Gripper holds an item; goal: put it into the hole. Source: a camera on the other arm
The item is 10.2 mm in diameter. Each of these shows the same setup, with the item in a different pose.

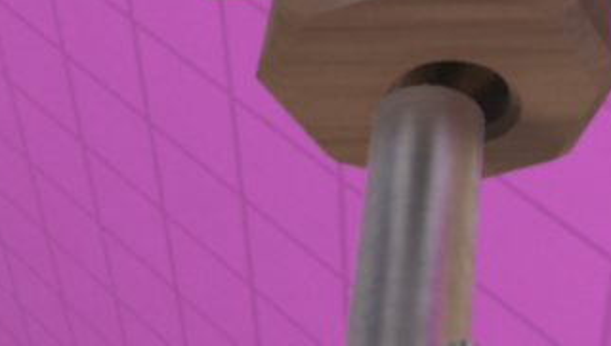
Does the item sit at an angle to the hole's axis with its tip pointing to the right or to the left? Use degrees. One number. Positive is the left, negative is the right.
0

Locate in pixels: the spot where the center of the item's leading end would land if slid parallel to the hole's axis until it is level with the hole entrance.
x=431, y=101

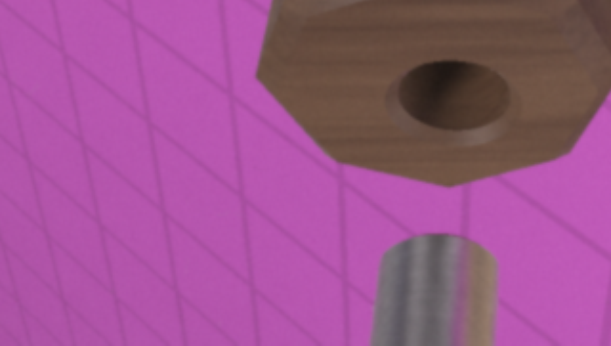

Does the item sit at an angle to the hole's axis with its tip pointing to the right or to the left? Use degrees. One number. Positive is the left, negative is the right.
0

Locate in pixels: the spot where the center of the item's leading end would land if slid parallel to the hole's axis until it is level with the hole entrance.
x=452, y=105

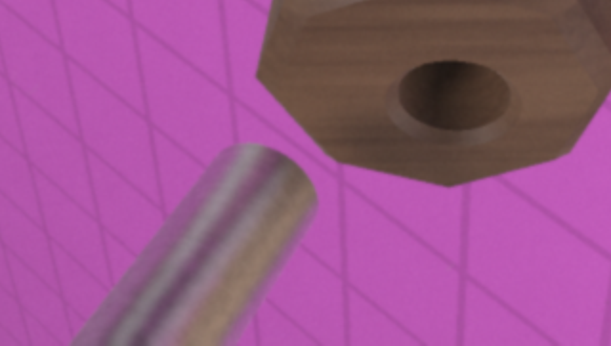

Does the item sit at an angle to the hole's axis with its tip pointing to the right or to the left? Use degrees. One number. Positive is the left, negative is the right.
-17

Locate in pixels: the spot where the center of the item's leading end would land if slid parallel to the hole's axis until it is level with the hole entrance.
x=285, y=89

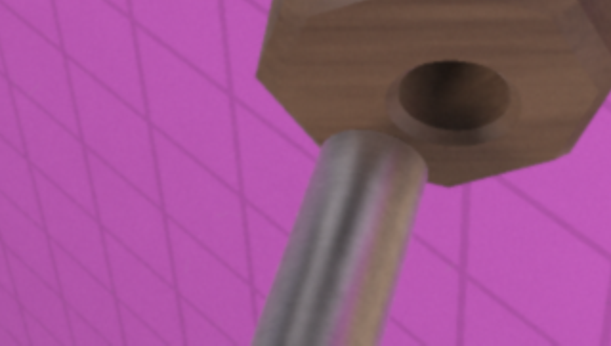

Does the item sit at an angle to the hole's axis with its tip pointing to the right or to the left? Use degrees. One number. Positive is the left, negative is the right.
-8

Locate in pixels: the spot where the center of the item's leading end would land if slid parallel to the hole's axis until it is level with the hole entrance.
x=380, y=118

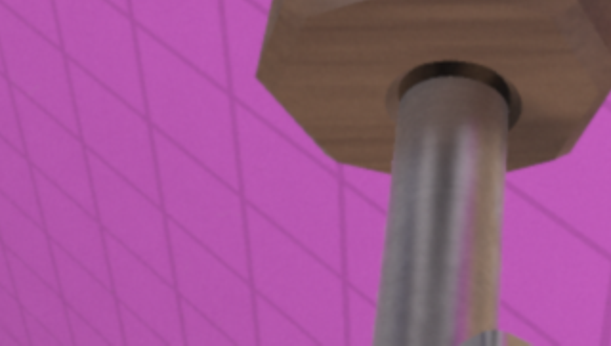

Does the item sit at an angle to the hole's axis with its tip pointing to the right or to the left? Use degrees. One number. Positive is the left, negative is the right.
0

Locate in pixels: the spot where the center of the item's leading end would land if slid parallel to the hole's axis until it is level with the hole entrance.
x=454, y=105

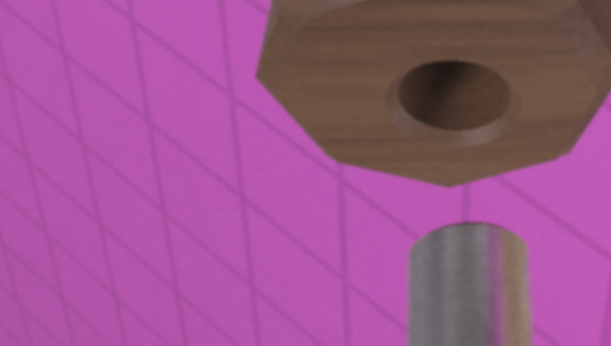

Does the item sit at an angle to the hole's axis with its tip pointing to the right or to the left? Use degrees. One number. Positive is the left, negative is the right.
4

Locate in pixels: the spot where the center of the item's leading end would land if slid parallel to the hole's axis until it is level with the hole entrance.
x=478, y=98

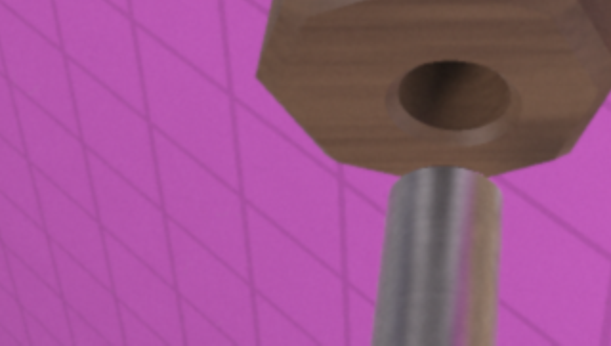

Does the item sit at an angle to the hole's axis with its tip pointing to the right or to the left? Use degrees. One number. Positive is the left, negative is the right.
0

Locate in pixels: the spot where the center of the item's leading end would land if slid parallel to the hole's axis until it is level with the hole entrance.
x=453, y=104

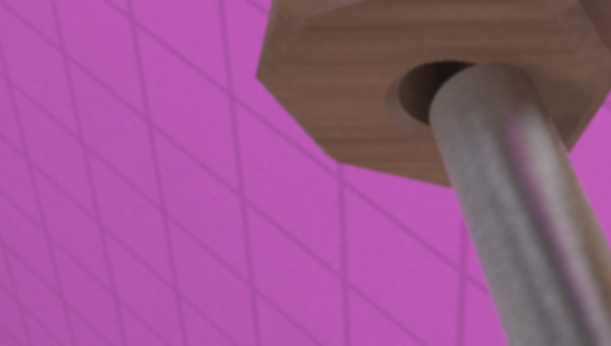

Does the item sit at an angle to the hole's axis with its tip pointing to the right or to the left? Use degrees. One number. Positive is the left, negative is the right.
17

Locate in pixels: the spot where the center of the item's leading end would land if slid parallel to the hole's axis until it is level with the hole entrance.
x=483, y=88
